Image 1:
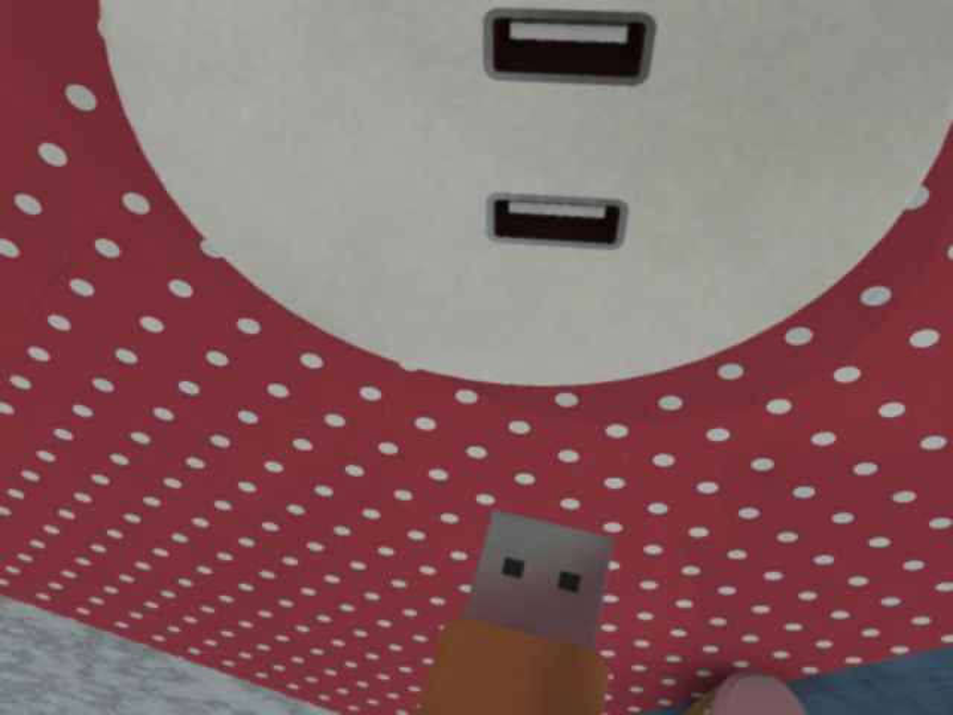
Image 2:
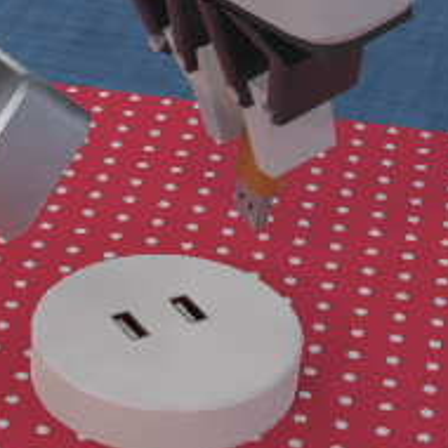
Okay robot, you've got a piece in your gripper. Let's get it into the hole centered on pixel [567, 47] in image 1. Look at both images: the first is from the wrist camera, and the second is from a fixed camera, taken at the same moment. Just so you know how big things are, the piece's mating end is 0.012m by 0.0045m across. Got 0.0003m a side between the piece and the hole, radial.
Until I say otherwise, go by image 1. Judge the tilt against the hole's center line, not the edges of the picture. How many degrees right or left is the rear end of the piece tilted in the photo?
8° left.
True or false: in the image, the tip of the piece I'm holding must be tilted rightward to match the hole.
False
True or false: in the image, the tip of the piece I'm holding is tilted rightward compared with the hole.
True
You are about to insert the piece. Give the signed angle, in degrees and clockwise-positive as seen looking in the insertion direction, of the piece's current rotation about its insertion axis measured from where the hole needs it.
+2°
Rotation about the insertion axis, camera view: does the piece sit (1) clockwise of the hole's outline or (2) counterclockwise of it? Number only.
1
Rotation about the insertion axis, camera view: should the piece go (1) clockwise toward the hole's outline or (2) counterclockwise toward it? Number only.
2
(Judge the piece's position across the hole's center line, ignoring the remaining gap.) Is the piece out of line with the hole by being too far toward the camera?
No
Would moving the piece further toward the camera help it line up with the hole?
Yes
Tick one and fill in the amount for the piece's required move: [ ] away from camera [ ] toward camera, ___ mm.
Toward camera, 38.1 mm
